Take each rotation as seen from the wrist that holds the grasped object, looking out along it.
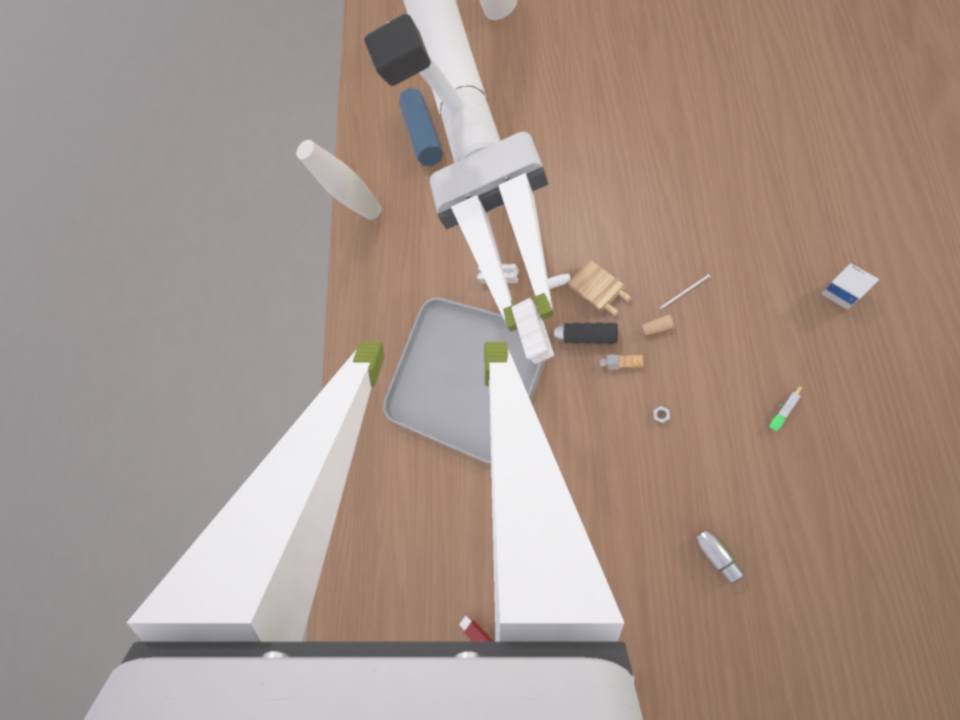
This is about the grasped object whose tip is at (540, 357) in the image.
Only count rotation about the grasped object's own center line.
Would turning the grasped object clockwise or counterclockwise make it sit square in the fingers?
counterclockwise
